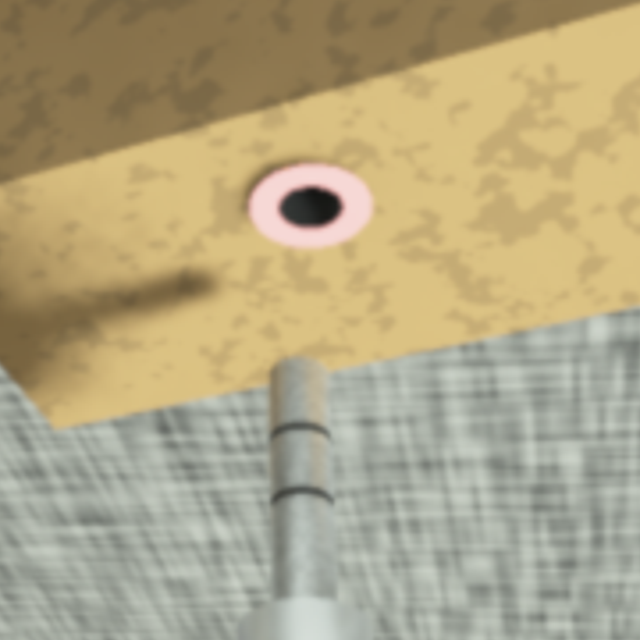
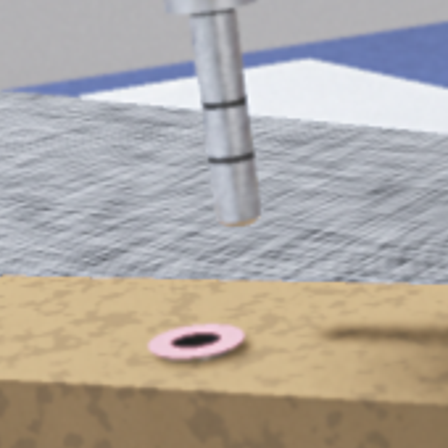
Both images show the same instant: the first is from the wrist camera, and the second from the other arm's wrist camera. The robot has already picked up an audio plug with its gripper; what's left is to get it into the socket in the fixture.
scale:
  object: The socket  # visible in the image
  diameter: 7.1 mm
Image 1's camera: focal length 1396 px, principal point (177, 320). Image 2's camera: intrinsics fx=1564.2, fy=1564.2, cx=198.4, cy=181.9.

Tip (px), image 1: (298, 367)
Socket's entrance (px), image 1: (310, 207)
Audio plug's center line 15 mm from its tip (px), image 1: (301, 489)
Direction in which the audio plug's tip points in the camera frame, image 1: [0.03, -0.79, 0.62]
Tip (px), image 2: (240, 222)
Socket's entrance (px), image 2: (196, 340)
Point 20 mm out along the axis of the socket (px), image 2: (177, 198)
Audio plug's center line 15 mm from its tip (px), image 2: (226, 115)
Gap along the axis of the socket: 14.3 mm
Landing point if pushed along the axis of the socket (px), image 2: (251, 321)
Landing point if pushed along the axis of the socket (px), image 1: (296, 264)
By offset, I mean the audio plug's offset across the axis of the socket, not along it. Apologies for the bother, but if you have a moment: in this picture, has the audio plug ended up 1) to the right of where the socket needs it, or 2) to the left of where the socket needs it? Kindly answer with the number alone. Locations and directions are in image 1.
2
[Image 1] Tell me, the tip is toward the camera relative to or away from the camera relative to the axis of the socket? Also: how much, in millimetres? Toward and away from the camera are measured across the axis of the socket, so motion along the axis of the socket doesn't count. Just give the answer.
9.4 mm away
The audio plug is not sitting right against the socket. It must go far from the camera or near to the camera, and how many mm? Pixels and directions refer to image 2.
Near to the camera, by 5.3 mm.
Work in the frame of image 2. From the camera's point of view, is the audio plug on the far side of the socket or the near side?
The far side
